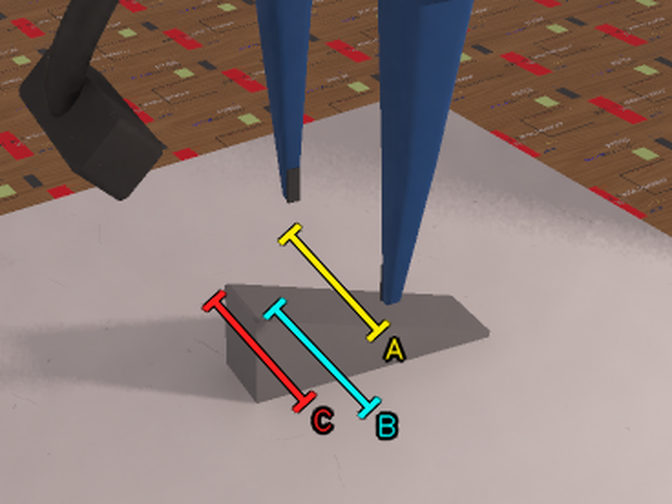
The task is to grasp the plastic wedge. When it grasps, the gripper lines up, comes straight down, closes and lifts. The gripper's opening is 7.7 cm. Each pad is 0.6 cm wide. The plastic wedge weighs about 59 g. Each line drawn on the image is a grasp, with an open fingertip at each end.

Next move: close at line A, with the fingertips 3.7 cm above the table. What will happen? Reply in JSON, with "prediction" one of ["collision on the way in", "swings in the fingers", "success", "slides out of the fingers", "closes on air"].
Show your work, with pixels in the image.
Open fingertips: (289, 234) and (378, 330)
Way in: clear.
Between the pads: nothing. They close 1.0 cm short of it.
Answer: {"prediction": "closes on air"}
